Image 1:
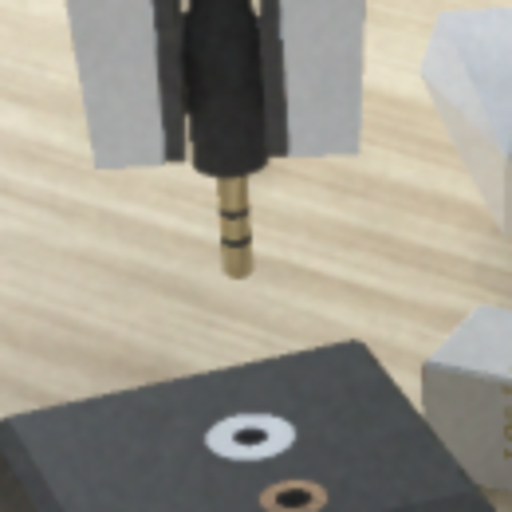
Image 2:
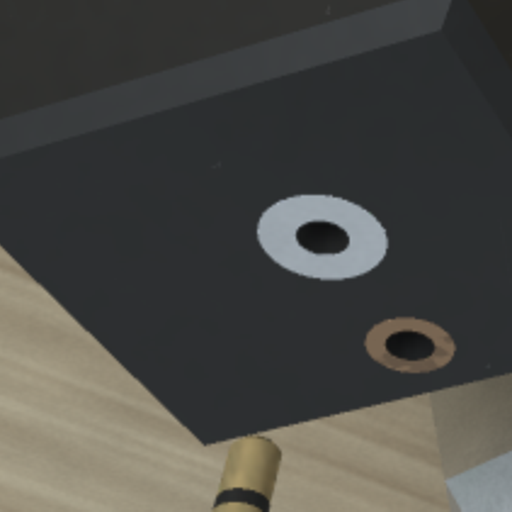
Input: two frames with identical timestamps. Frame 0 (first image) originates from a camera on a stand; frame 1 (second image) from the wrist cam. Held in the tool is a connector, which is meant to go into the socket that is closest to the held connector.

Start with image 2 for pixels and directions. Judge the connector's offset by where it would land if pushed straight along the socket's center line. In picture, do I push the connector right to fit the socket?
Yes

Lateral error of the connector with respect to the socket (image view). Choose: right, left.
Left

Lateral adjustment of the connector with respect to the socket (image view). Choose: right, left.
Right

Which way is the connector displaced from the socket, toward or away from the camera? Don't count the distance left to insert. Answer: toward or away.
toward

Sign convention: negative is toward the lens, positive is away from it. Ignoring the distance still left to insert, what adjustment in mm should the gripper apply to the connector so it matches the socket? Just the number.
2.1
